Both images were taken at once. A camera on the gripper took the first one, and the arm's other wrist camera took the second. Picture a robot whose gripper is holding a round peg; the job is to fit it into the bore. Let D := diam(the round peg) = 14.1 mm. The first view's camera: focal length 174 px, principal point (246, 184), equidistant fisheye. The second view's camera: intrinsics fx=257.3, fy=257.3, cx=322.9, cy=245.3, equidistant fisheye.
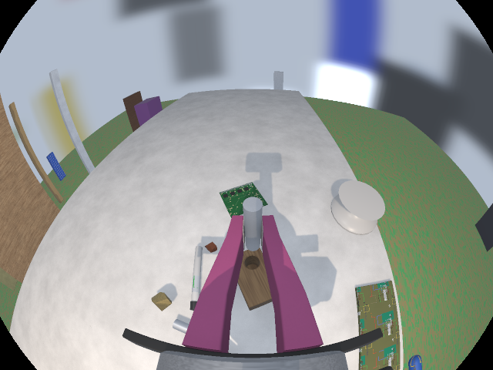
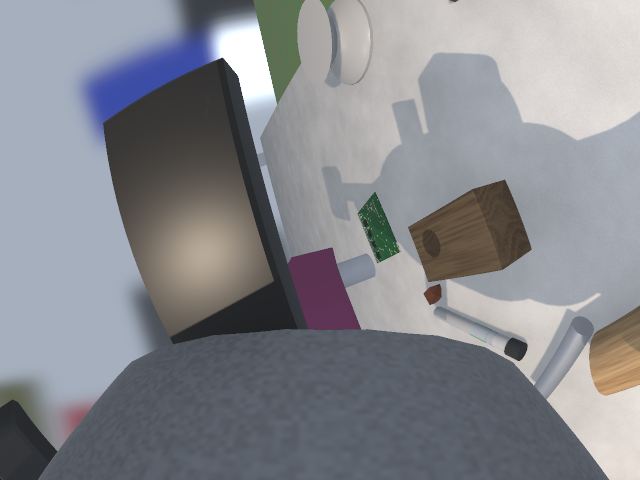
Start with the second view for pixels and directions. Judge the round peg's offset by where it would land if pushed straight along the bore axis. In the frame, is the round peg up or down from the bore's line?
It's up from the line in the frame.
